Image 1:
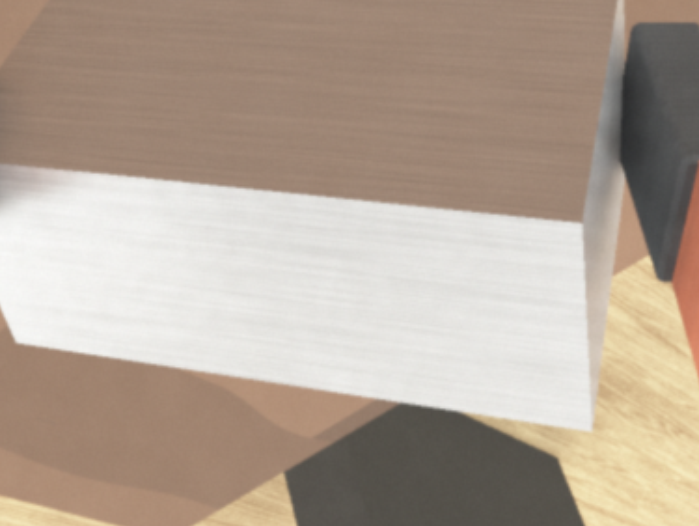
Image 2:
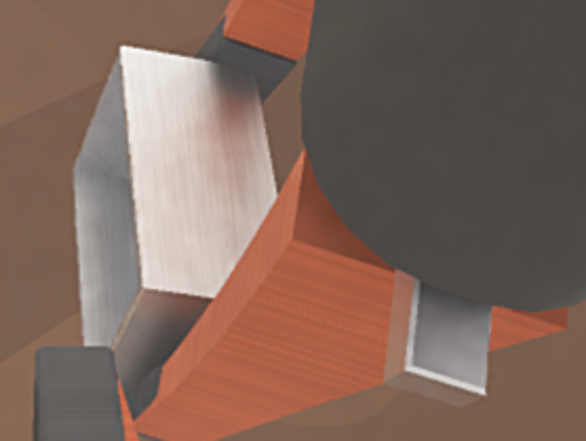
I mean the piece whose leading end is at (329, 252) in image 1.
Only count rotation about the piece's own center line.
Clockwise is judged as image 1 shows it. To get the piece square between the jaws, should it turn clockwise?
No
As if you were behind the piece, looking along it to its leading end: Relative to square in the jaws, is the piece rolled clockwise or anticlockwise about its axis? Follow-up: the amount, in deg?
16.8° clockwise
